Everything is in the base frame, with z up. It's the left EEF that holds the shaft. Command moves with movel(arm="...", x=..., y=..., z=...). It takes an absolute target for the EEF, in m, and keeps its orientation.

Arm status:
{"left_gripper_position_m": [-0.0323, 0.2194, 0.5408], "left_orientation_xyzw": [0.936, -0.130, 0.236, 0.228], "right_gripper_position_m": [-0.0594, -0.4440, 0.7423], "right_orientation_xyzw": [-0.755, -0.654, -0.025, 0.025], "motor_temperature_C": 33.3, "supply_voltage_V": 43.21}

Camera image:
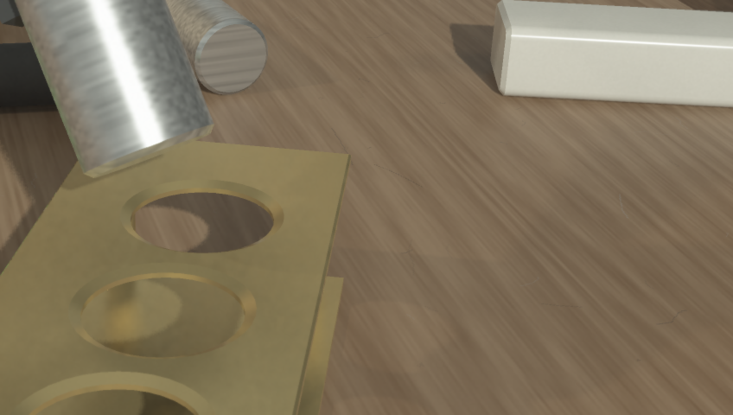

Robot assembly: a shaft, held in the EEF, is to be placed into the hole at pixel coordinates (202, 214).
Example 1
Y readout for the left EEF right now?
0.2194 m
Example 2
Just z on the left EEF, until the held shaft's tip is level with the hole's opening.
movel(arm="left", x=-0.0323, y=0.2194, z=0.5242)
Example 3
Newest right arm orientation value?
[-0.755, -0.654, -0.025, 0.025]
